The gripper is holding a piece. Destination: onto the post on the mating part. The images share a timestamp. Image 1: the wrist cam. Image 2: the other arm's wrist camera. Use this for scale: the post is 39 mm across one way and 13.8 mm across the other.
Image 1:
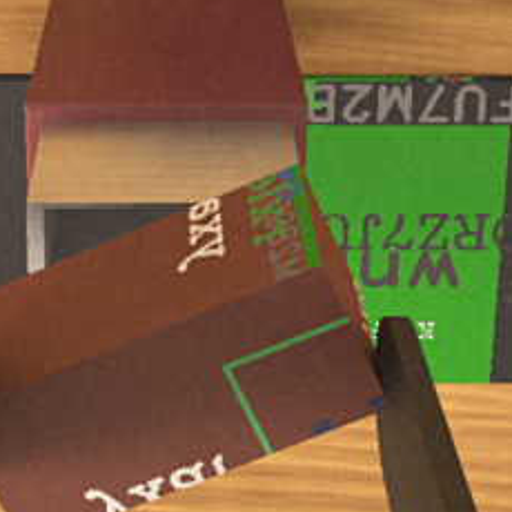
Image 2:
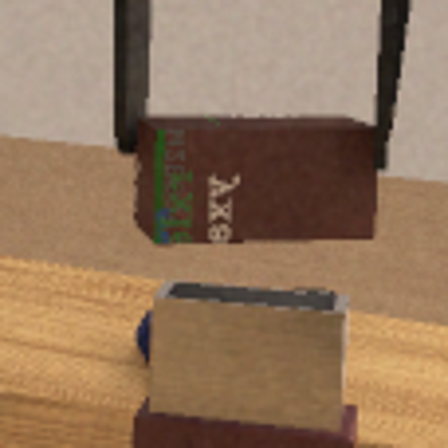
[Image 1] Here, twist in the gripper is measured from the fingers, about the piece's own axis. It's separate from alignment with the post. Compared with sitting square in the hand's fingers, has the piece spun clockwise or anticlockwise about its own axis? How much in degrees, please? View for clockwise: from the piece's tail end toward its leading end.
Anticlockwise, 24.6 degrees
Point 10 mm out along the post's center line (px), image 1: x=166, y=289

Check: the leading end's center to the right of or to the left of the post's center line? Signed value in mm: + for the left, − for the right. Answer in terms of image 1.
-0.1
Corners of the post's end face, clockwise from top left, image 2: x=166, y=280, x=349, y=295, x=345, y=313, x=152, y=296
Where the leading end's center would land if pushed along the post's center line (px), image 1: x=167, y=231
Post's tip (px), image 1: x=166, y=247
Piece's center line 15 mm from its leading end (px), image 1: x=168, y=367

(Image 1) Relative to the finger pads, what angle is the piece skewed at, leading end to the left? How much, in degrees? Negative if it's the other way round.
0.5

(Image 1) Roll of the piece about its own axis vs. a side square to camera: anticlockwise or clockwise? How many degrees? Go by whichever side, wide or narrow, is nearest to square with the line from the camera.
Anticlockwise, 24.0 degrees
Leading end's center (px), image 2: x=251, y=231
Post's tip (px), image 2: x=251, y=296
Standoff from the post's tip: 14.2 mm
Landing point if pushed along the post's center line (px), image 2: x=249, y=299

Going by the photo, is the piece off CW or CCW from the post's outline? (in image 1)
It's off 24.6° CCW.

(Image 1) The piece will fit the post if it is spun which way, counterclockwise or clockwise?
clockwise
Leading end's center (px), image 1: x=167, y=291

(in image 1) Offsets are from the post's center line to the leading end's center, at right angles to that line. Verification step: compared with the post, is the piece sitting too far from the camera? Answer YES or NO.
NO
